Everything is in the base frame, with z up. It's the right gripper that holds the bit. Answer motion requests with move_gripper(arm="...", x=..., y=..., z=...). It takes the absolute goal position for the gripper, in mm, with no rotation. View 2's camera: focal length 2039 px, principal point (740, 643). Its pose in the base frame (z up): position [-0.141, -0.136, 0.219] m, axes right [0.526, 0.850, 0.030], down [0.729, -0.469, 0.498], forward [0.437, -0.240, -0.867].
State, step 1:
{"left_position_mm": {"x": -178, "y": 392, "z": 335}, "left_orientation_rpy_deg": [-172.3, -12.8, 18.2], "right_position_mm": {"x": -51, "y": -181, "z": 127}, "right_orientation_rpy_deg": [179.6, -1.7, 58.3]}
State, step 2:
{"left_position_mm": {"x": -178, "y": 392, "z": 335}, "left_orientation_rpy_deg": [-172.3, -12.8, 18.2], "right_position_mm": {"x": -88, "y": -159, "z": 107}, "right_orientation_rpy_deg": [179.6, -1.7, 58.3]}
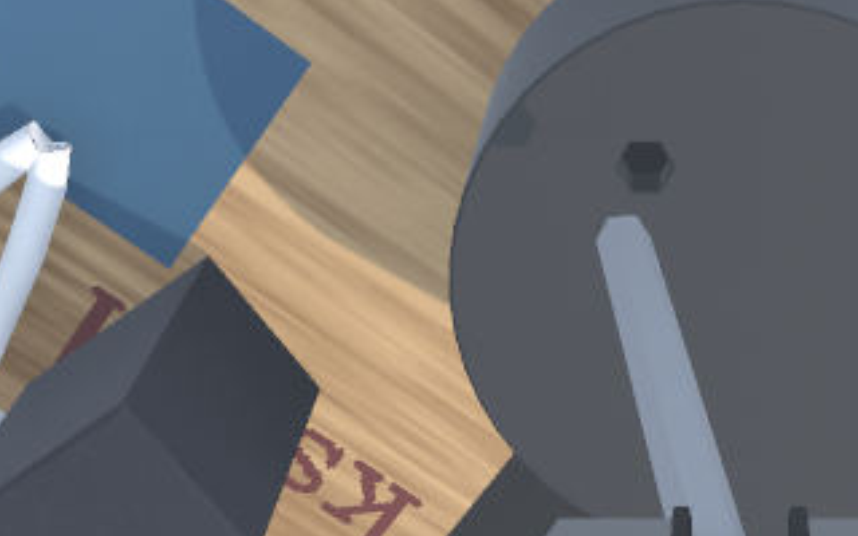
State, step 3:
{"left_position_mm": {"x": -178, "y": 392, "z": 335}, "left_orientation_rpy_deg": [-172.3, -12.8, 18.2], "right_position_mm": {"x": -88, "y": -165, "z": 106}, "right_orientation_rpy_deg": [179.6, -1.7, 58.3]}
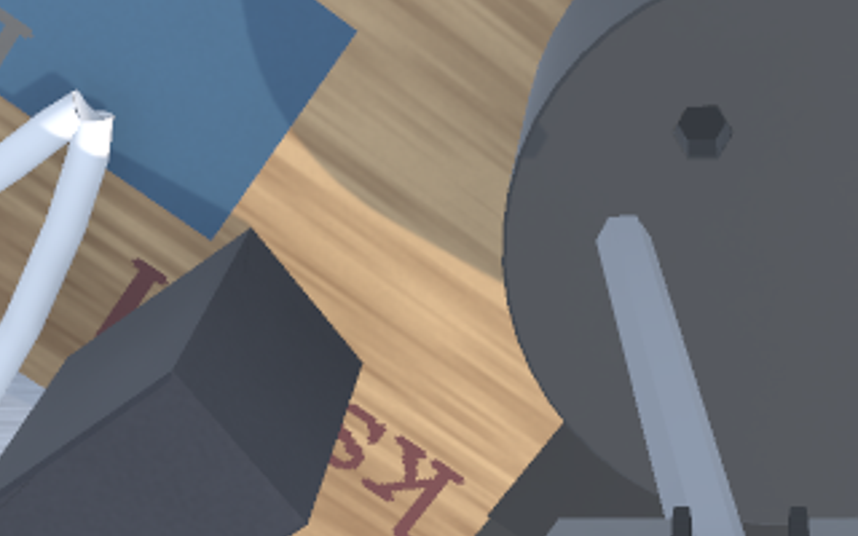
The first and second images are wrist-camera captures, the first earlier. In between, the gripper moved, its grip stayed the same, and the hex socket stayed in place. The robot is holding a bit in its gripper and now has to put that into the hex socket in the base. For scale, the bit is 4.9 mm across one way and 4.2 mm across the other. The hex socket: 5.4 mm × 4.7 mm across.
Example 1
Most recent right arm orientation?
[179.6, -1.7, 58.3]
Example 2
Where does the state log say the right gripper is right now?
{"x": -88, "y": -165, "z": 106}
